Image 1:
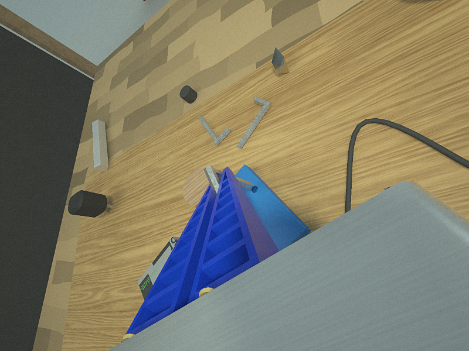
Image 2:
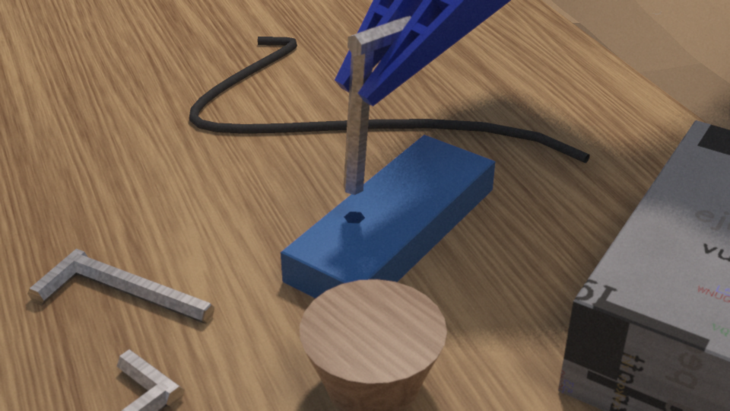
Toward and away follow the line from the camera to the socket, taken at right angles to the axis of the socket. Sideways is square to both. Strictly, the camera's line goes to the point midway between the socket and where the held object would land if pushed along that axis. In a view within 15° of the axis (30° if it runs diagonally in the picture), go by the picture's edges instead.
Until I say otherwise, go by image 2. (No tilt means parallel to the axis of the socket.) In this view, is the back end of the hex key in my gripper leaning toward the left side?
No
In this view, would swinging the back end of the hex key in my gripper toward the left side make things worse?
No
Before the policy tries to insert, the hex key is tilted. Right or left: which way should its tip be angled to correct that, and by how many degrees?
Right, 4 degrees
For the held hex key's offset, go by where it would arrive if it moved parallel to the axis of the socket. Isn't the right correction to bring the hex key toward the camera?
Yes
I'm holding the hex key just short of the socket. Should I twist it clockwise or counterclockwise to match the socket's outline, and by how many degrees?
Counterclockwise, 13 degrees.
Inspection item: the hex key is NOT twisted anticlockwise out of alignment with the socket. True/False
True
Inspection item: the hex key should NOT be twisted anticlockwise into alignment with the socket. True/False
False
